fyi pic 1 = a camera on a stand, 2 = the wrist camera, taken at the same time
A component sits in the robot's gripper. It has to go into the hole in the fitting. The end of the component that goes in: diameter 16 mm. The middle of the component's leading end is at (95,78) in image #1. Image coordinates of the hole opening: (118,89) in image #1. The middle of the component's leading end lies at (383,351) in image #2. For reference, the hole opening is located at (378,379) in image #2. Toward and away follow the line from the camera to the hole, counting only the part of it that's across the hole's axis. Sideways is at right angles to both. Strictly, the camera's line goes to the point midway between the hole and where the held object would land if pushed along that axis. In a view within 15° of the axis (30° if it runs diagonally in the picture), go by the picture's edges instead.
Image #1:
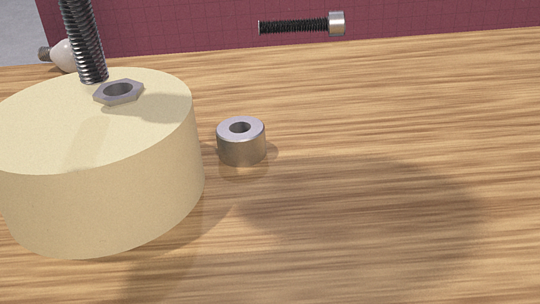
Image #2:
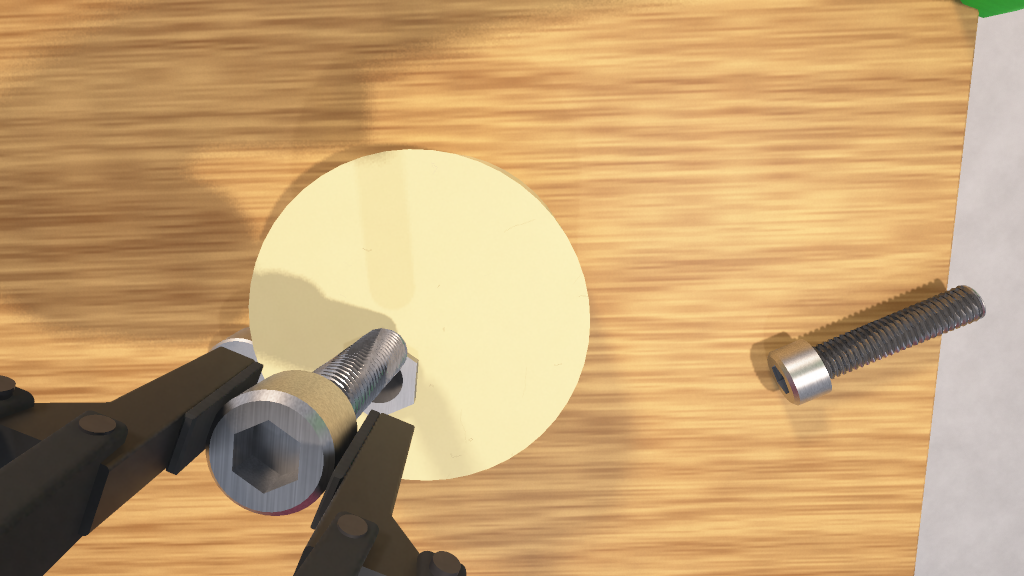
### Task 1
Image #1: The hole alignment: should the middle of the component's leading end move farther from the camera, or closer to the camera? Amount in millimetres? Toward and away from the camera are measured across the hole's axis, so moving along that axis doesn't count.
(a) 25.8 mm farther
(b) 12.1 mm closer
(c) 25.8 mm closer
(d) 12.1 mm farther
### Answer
d

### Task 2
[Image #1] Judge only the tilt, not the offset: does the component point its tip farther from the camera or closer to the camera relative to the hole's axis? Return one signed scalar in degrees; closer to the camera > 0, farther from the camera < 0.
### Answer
-4.7

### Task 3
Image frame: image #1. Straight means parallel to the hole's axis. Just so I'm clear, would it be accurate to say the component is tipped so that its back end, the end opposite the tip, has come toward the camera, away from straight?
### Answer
Yes

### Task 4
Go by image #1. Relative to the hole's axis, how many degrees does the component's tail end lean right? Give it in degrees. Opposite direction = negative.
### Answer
0.3
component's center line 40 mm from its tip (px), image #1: (76,9)
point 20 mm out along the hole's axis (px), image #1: (110,57)
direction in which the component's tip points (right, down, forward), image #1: [0.03, 0.79, 0.62]
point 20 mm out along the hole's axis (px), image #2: (363,401)
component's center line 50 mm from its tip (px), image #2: (329,400)
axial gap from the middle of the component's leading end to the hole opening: 14.4 mm
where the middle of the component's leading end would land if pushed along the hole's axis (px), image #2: (393,338)
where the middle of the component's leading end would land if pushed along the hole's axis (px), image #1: (101,101)
